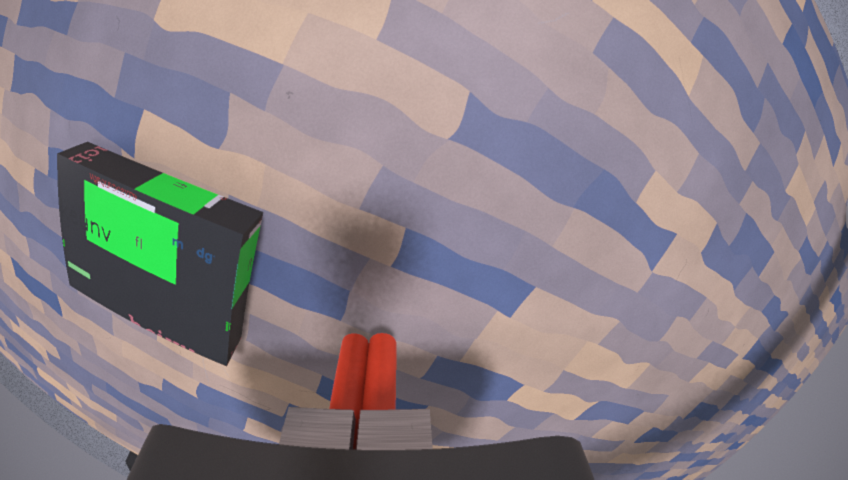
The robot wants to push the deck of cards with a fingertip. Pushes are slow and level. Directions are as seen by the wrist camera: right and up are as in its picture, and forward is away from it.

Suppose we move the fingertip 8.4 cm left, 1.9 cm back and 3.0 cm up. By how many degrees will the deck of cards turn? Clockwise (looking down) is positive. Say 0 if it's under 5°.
0

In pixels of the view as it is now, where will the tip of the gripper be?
(166, 268)

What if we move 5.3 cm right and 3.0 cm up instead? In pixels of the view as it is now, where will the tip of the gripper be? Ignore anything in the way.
(502, 269)
